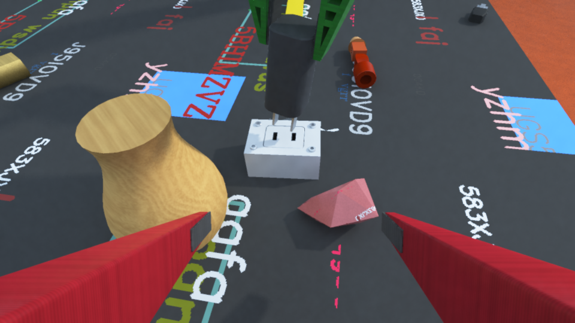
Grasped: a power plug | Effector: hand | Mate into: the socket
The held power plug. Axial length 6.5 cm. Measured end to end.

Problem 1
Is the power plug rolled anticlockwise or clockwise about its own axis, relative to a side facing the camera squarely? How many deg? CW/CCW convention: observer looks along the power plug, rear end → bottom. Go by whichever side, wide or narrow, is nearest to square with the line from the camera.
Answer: 19° clockwise

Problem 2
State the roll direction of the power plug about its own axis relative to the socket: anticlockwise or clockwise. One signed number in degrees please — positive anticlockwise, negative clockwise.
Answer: -19

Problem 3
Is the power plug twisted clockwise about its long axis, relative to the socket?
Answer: yes
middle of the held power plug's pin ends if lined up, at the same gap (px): [283, 125]
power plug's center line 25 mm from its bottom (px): [288, 93]

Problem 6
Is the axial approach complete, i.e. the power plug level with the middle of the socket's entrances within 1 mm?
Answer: no

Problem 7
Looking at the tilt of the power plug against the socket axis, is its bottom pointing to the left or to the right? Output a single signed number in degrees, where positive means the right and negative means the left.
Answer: -8

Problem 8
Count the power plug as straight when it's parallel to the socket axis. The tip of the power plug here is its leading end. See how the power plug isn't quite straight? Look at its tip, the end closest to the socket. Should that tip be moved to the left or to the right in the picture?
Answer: Right
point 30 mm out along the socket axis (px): [282, 100]
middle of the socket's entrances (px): [284, 136]
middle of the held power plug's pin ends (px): [283, 125]
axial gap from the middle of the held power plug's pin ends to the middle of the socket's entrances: 9.4 mm
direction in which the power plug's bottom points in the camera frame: [-0.11, 0.68, 0.73]
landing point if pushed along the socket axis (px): [284, 136]
